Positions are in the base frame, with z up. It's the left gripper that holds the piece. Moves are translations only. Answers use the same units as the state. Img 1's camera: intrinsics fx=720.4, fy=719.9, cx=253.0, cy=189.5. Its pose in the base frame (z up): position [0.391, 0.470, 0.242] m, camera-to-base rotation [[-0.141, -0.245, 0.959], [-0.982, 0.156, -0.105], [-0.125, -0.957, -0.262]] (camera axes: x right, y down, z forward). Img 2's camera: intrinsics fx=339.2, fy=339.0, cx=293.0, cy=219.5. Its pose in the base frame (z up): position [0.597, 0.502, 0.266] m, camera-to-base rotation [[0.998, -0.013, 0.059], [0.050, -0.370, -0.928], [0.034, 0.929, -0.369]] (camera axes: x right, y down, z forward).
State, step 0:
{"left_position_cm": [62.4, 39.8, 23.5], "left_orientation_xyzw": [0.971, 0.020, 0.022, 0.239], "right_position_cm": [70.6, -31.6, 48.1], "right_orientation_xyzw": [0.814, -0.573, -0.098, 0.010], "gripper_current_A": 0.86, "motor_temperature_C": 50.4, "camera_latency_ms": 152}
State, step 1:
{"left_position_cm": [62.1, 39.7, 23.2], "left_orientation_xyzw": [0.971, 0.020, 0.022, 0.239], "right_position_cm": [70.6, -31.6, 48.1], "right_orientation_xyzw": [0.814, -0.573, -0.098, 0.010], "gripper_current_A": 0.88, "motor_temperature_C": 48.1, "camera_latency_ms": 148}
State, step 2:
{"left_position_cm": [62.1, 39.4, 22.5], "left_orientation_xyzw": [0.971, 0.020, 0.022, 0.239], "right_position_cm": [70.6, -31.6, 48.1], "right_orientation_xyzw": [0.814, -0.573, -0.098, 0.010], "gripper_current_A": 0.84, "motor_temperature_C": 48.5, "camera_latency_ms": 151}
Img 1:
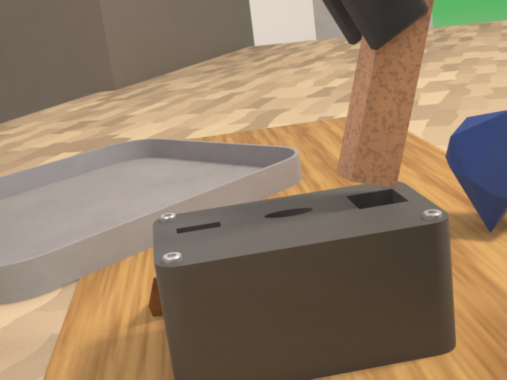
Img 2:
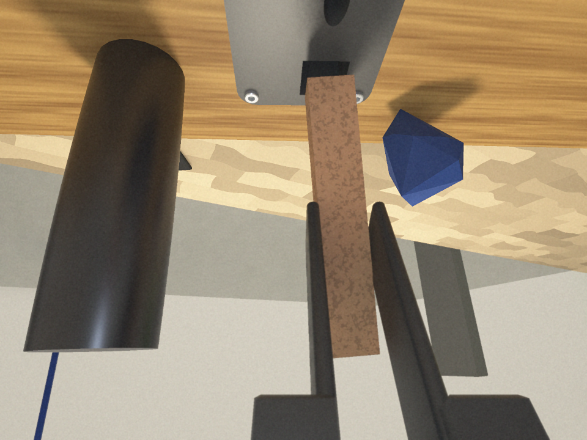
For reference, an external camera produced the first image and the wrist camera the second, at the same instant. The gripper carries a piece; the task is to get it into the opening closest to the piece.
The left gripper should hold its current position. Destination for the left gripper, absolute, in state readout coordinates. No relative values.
[62.1, 39.4, 22.5]

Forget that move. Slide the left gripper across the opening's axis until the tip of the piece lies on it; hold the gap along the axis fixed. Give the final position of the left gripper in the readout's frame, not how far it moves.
[62.0, 39.1, 22.5]

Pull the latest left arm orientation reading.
[0.971, 0.020, 0.022, 0.239]

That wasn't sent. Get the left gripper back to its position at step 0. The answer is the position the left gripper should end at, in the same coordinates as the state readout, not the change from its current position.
[62.4, 39.8, 23.5]
